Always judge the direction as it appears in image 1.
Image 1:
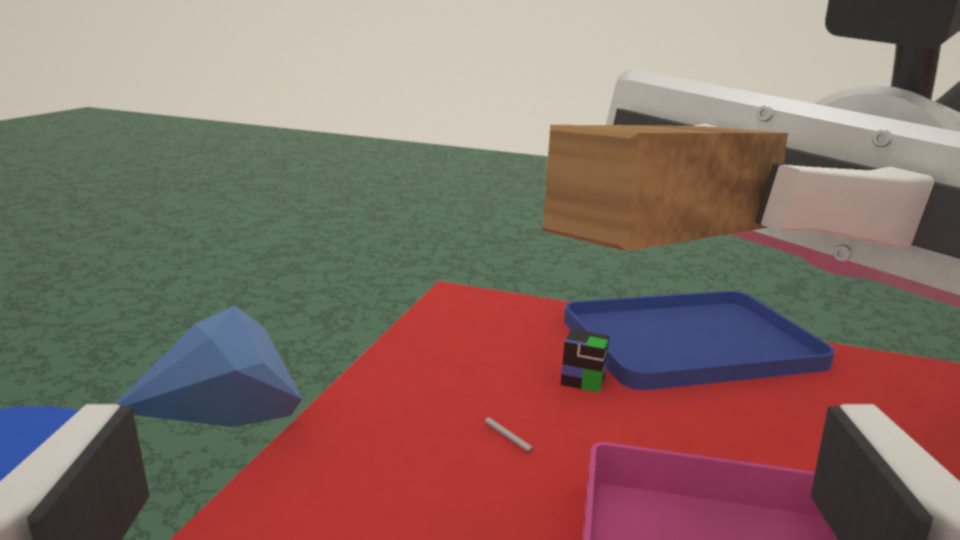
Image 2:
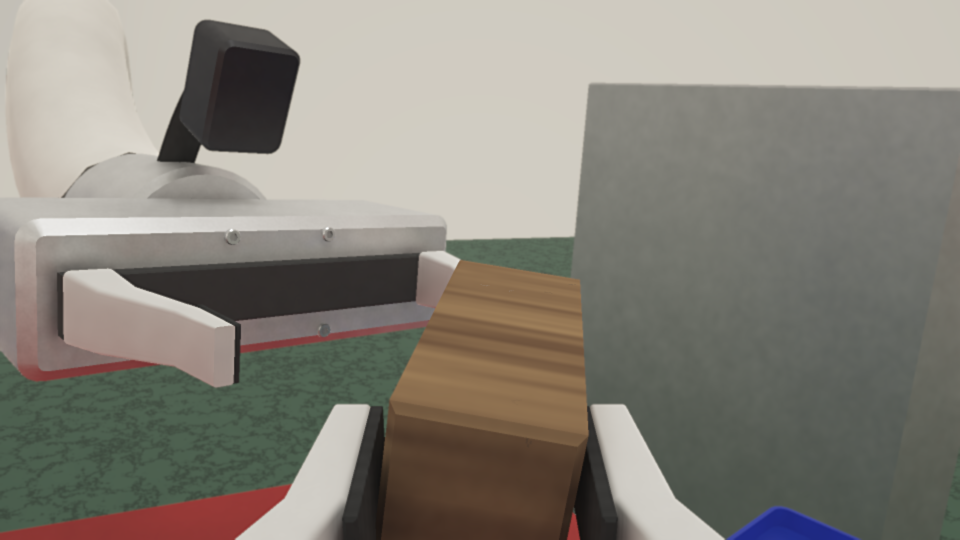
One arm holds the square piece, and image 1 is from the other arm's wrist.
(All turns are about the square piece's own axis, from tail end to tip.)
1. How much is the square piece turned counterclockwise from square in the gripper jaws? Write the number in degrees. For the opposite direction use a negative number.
8

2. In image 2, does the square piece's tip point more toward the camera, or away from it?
Away

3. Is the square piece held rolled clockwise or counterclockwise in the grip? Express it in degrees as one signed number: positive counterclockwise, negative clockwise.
8
